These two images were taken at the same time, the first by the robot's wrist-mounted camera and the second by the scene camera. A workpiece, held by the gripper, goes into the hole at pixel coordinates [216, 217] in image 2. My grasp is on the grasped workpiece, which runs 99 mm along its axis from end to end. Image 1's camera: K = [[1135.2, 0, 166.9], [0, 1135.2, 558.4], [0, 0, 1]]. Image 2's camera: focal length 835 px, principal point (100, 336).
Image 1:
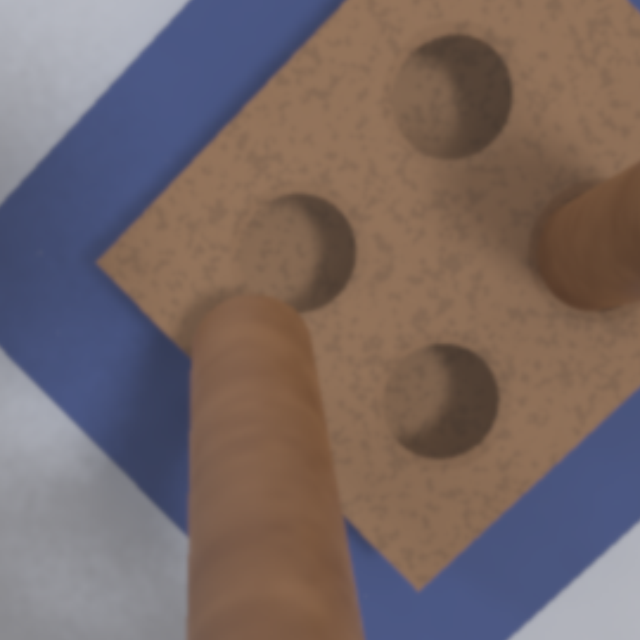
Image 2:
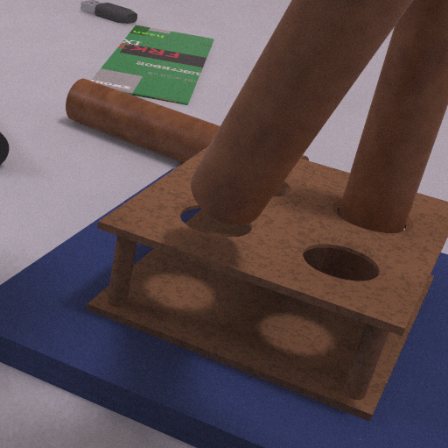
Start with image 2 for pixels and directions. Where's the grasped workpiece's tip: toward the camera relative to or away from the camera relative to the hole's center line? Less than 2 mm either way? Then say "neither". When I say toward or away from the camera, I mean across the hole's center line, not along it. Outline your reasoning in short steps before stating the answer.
Leading end at (227, 193), hole at (216, 217)
Gap along the axis ≈ 13.1 mm
Pushed straight in, it lands at (215, 246)
Its miss has a component of 29.3 px toward the camera
Scale that way ≈ 1.78 px/mm
Offset = 29.3 / 1.78 = 16.5 mm
Final answer: toward

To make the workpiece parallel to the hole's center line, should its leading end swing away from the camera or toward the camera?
toward
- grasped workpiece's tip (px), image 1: (251, 351)
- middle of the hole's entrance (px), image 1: (298, 252)
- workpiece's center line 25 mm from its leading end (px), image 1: (258, 439)
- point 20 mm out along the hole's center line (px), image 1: (304, 235)
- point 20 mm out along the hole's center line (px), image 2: (234, 138)
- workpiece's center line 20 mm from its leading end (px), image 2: (267, 130)
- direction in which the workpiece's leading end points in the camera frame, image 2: [-0.27, 0.48, 0.83]
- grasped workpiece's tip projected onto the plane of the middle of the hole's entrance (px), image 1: (251, 354)

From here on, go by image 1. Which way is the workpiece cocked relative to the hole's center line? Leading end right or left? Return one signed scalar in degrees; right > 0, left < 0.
-2

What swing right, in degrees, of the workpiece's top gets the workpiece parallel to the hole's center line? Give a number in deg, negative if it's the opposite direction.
-2
